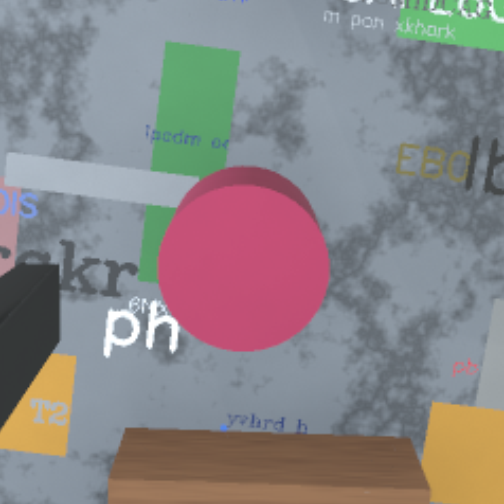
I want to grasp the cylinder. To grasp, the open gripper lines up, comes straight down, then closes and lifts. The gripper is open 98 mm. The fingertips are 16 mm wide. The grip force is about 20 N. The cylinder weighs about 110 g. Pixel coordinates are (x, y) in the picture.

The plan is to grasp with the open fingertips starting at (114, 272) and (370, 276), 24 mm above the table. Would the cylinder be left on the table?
No
